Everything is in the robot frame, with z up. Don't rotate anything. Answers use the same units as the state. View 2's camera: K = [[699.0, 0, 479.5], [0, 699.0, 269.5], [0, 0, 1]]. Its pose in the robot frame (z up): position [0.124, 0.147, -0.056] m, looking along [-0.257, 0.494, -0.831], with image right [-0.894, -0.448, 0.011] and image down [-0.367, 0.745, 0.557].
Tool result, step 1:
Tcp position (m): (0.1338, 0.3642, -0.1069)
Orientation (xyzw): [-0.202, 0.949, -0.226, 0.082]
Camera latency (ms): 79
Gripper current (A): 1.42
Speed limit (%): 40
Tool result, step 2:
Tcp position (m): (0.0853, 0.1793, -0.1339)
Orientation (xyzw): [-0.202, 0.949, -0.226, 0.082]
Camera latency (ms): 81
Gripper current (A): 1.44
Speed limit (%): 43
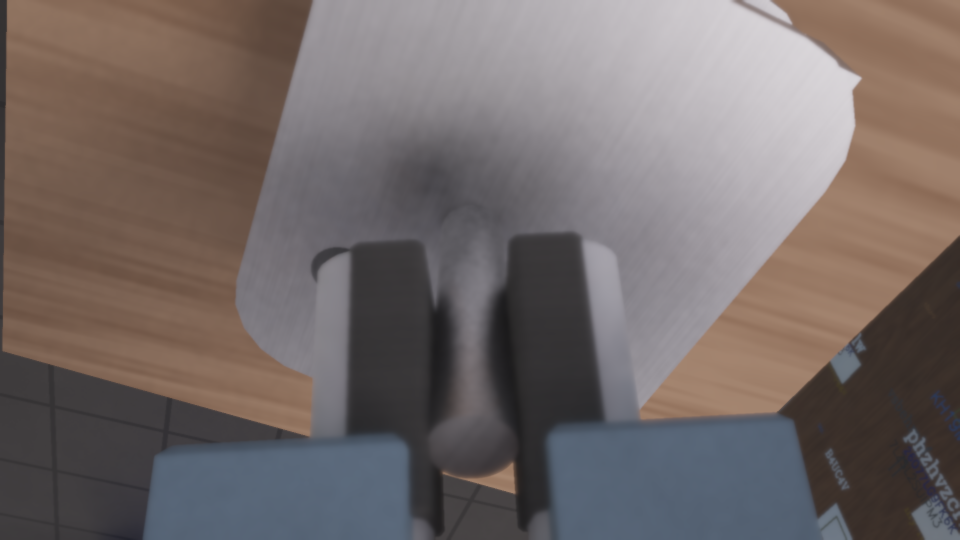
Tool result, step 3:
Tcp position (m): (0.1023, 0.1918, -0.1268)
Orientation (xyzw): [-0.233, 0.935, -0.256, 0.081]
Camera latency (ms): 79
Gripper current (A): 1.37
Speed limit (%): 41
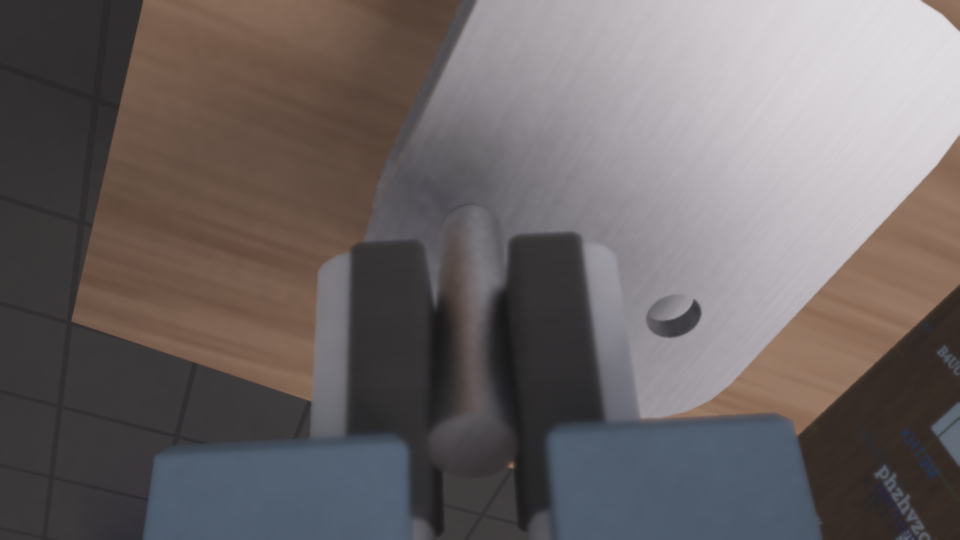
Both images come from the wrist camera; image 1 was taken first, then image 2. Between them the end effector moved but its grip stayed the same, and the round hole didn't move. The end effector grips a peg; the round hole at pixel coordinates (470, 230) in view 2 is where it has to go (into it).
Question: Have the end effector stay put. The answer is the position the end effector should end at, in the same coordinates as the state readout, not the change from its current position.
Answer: (0.1023, 0.1918, -0.1268)
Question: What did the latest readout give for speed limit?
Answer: 41%
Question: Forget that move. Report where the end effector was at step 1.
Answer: (0.1338, 0.3642, -0.1069)
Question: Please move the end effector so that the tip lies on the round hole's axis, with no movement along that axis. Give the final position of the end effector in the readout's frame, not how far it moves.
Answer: (0.1006, 0.1956, -0.1268)
